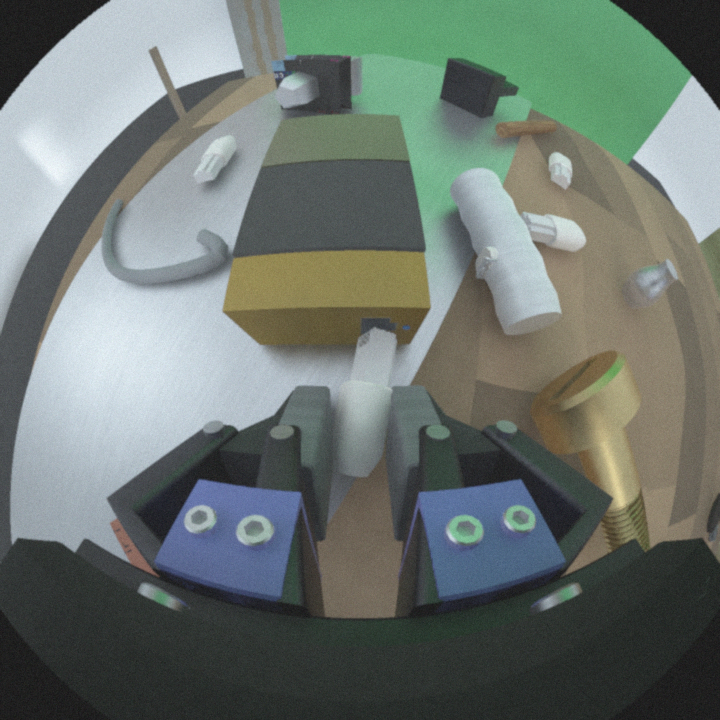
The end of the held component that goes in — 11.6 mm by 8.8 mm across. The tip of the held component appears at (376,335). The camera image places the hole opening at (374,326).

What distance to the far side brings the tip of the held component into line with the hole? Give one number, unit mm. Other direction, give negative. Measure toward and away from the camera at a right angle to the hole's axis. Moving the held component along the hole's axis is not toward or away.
-4
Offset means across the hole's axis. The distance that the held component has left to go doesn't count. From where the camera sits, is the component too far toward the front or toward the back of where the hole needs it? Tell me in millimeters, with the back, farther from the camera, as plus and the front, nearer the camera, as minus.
+4 mm
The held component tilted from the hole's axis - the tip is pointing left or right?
right
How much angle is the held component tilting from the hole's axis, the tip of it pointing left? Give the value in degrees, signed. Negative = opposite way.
-11
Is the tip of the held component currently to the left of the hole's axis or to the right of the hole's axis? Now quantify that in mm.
0 mm
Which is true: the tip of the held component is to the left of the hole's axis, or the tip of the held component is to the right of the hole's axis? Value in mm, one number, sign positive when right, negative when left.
0
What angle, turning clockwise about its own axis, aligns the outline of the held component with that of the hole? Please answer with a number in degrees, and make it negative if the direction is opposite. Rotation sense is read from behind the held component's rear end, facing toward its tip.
-21
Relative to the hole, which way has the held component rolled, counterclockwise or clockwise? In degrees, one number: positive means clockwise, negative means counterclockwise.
21
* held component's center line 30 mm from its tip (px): (356,441)
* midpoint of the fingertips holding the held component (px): (360,426)
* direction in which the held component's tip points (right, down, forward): [0.19, -0.95, 0.24]
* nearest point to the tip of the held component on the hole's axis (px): (374,330)
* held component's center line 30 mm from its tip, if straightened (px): (377,442)
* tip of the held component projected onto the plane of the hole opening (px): (376,331)
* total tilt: 11 degrees
